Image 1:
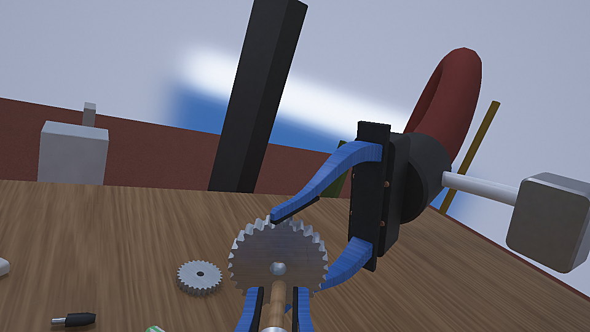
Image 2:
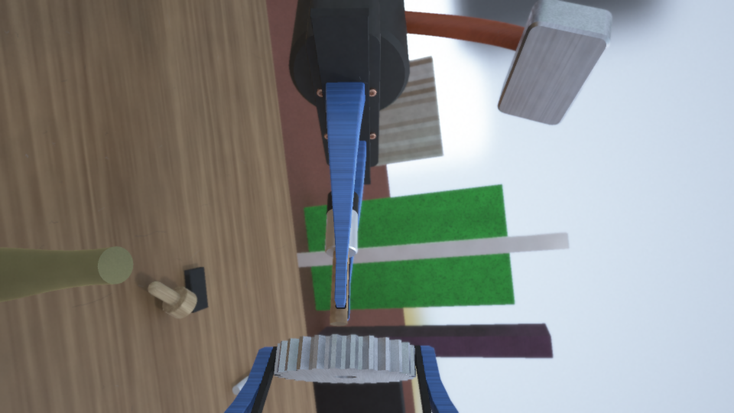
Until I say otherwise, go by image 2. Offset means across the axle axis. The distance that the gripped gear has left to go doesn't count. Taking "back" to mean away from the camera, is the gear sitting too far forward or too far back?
too far back
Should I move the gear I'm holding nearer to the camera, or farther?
I should move it nearer.
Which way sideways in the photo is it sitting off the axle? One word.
right
